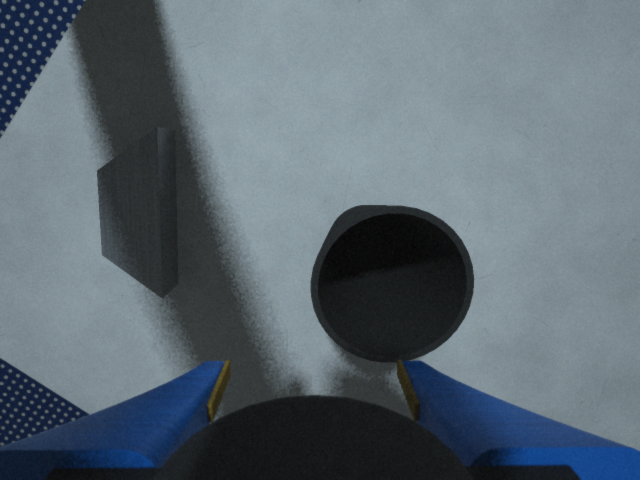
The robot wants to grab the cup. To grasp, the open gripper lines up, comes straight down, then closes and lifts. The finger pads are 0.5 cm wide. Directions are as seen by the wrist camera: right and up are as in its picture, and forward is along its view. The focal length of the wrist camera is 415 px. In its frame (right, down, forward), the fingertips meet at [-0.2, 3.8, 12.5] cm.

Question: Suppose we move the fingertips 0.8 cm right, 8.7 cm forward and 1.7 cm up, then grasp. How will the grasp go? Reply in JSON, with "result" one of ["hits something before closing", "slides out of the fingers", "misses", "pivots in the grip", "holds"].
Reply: {"result": "holds"}

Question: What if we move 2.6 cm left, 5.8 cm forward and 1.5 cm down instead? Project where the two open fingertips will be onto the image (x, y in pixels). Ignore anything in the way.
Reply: [200, 360] and [314, 360]

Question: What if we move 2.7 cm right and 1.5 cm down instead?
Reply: [321, 417] and [486, 417]
